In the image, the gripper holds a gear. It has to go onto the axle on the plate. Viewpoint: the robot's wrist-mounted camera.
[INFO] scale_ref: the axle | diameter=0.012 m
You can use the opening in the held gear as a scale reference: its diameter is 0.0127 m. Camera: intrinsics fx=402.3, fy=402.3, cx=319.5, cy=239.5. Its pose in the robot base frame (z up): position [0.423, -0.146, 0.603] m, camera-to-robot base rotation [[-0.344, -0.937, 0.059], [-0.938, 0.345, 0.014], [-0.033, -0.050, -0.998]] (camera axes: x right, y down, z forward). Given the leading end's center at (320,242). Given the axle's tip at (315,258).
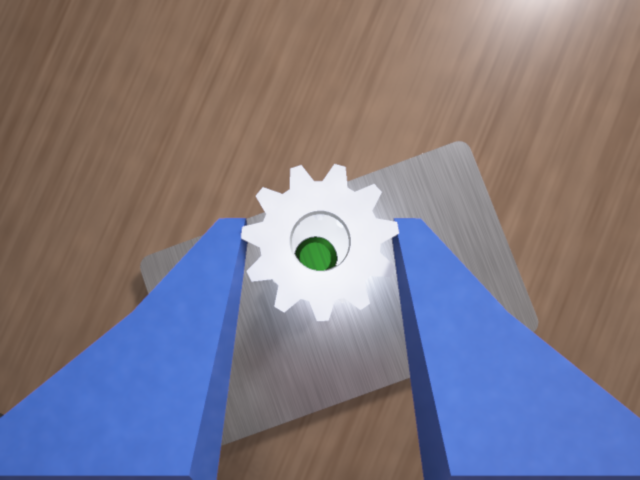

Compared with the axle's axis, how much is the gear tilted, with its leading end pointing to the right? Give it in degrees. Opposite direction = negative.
-2
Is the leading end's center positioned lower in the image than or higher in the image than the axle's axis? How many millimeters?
3 mm higher
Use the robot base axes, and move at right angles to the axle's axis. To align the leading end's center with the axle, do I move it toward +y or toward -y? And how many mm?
3 mm +y
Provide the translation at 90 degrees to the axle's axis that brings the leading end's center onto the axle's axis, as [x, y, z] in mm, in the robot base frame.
[-2.5, 3.0, 0.0]
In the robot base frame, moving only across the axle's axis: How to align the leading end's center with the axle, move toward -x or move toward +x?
-x
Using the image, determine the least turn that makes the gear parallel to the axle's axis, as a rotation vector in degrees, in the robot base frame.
[-2, 1, 0]
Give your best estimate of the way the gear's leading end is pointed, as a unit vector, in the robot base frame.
[0.01, 0.03, -1.00]
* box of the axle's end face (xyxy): [299, 242, 330, 273]
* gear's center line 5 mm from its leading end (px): (320,241)
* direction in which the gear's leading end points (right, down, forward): [0.00, 0.05, 1.00]
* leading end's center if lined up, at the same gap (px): (311,257)
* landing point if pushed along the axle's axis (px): (322,245)
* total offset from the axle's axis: 4 mm
